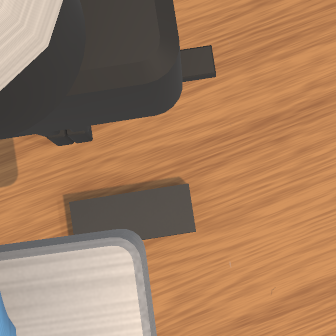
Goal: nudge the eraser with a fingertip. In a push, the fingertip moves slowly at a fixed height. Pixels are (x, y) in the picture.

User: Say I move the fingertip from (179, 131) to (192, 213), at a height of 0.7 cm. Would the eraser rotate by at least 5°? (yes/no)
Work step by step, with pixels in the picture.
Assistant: In the picture, it goes mostly down.
The center of mass is at (133, 217).
The push's line passes right of the center of mass.
Pushing down, right of the center of mass, turns it clockwise.
Answer: yes
